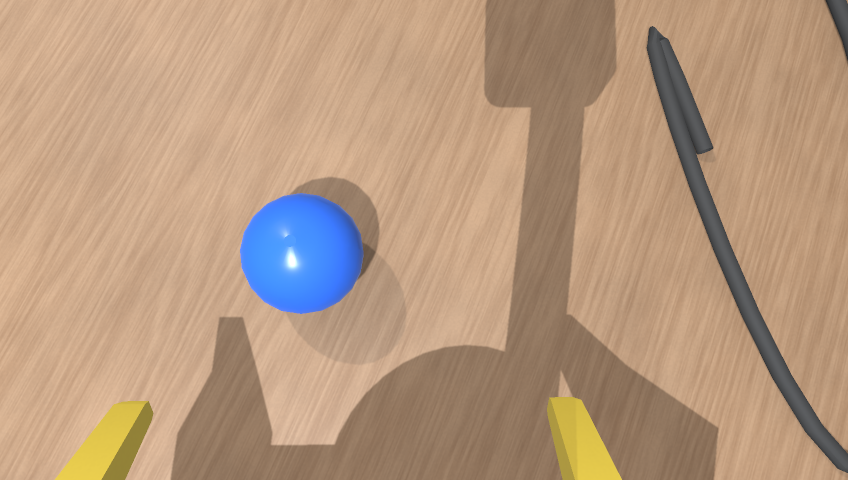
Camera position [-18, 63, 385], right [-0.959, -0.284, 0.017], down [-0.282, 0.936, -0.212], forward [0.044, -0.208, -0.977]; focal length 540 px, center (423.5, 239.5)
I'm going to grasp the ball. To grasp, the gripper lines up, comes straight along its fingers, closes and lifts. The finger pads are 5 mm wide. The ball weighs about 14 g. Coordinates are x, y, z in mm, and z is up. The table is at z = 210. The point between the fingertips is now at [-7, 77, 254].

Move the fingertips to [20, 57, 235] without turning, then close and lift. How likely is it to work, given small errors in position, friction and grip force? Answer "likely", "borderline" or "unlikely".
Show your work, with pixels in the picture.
Open fingertips: [120, 295] and [453, 293]
Their height above the table: 25 mm
Way in: clear.
The fingers overlap it by 3 mm from their tips.
They meet a corner or a slope.
That's too steep for friction to hold.
Answer: unlikely

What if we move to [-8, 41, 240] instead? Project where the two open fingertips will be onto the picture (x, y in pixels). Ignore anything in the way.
[228, 268] and [568, 266]
